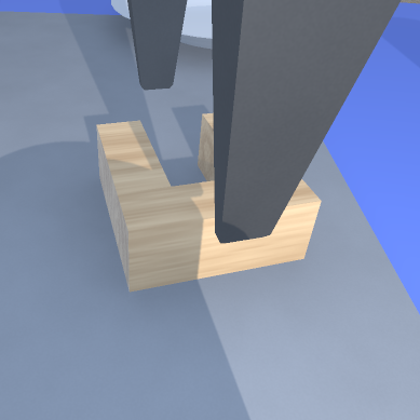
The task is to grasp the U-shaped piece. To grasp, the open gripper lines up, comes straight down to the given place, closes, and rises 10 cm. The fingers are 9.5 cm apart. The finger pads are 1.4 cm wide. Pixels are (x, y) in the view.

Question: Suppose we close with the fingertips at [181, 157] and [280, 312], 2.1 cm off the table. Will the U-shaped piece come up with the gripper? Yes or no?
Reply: Yes
